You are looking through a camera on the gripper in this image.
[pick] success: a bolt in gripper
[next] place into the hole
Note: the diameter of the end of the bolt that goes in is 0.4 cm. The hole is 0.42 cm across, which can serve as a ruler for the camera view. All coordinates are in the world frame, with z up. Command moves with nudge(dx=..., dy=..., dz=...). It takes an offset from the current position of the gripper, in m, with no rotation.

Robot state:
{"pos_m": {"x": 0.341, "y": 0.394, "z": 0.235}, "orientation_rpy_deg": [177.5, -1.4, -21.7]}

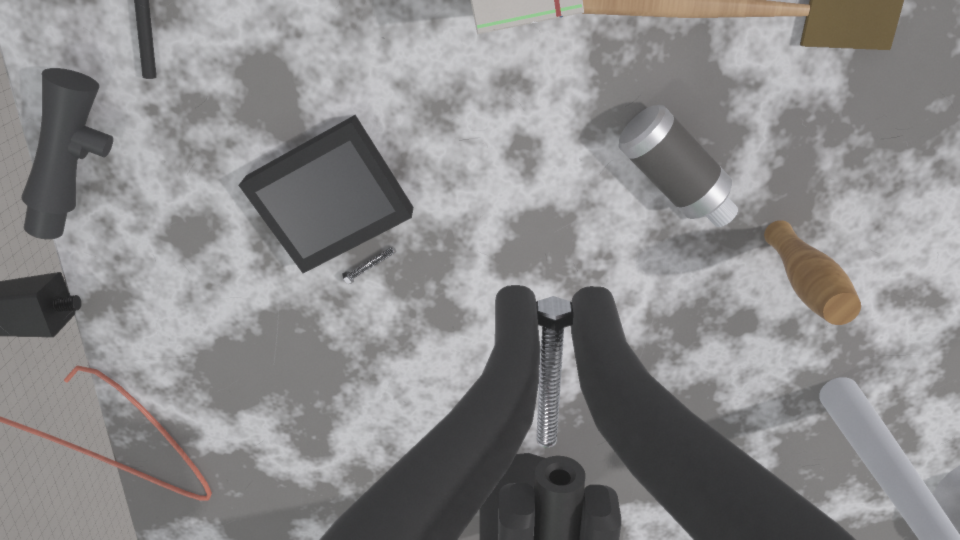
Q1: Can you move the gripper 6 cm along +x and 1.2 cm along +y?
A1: nudge(dx=0.060, dy=0.012, dz=0.000)
